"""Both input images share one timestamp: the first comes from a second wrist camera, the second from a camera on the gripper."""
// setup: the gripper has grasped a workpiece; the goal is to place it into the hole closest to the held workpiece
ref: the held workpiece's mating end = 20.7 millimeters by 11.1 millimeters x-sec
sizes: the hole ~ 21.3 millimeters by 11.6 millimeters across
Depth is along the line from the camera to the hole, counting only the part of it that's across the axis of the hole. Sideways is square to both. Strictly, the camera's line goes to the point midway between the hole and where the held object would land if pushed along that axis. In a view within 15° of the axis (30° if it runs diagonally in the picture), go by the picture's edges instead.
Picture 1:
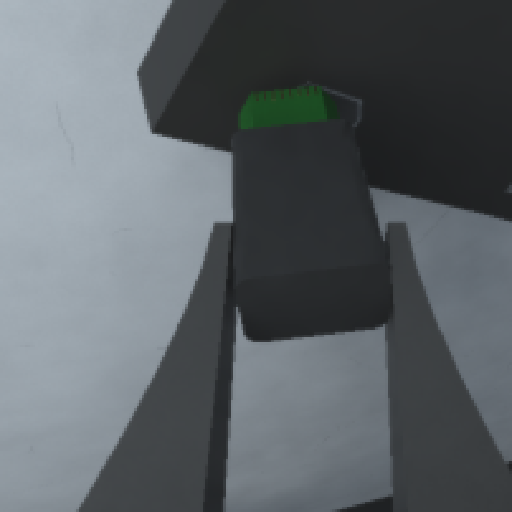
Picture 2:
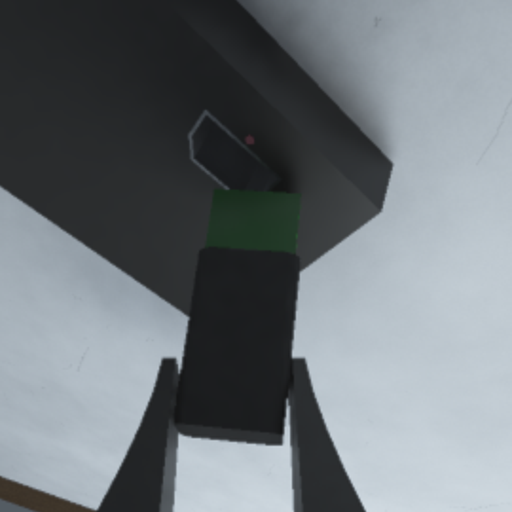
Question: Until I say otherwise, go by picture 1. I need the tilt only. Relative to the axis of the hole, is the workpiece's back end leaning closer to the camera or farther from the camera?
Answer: closer

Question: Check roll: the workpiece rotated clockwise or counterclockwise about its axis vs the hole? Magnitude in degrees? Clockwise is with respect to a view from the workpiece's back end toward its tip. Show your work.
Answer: Across its tip, its midline runs from (240,117) to (335,107)
Matched to the hole, that would run from (245,90) to (328,132)
So it's rolled about 36° counterclockwise
Answer: counterclockwise, 36°

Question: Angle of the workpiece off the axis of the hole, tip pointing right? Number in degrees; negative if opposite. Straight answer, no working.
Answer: 6

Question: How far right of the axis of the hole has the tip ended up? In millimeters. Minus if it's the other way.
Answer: -6.6

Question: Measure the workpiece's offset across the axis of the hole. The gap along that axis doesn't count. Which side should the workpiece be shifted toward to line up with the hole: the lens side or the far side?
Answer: the far side
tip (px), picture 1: (288,112)
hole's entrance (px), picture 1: (320,112)
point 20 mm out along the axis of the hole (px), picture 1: (346,177)
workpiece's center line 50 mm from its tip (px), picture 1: (310,269)
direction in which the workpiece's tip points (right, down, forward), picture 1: [-0.11, -0.70, 0.71]
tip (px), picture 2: (258,205)
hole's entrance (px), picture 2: (230,163)
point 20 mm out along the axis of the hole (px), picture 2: (202,217)
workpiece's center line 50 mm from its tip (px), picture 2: (233,399)
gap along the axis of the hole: 4.3 mm
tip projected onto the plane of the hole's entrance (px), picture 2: (262,194)
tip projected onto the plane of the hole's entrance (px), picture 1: (282,98)

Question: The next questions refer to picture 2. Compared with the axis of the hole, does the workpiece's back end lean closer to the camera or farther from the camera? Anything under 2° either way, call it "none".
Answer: farther

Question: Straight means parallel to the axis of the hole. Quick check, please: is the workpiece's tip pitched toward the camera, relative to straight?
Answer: Yes
